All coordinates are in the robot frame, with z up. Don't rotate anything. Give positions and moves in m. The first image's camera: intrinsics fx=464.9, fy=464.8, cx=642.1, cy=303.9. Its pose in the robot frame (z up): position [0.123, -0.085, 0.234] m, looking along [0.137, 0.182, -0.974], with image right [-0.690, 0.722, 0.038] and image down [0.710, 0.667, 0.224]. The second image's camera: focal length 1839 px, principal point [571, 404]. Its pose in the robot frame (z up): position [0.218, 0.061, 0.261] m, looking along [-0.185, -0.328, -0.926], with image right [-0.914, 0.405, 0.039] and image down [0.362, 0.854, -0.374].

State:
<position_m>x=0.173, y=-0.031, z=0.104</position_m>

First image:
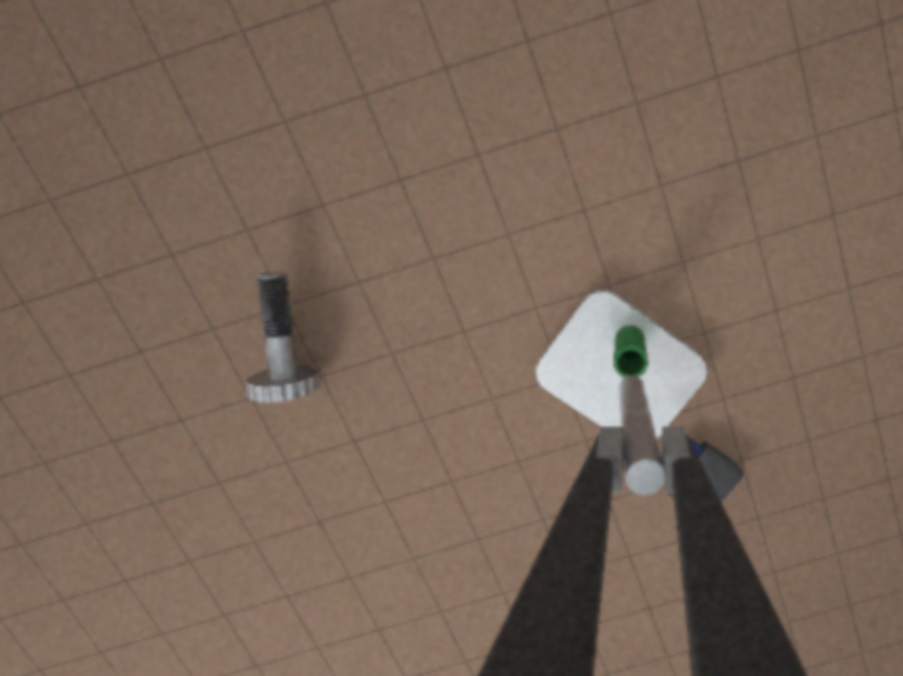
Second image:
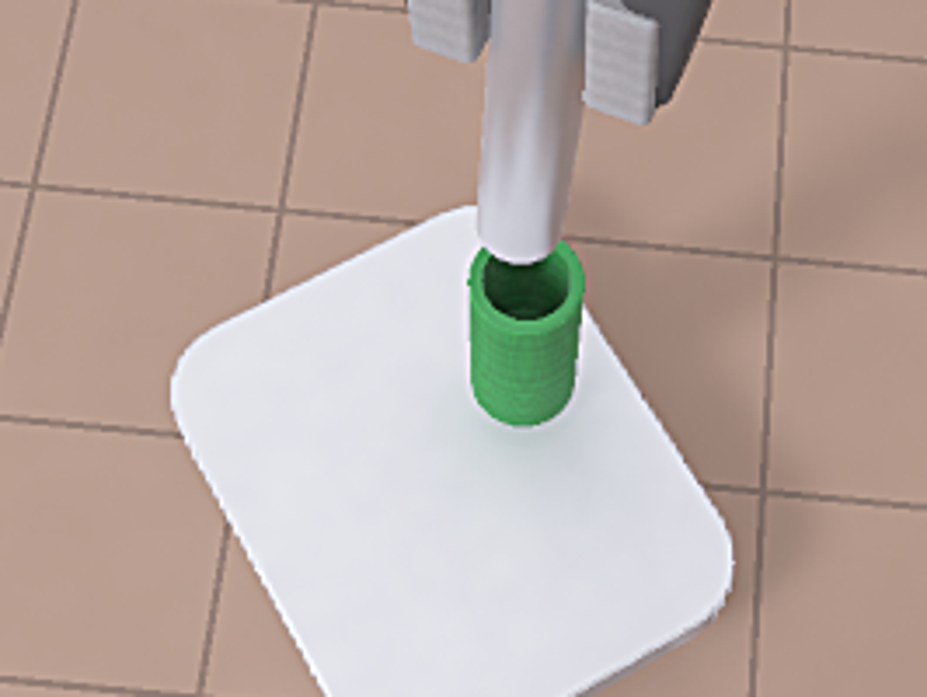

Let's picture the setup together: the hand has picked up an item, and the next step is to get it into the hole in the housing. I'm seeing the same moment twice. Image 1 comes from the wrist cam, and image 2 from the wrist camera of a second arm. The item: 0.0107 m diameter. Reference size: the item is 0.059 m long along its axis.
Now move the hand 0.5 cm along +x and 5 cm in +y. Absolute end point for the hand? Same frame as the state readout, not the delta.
x=0.178, y=0.019, z=0.104
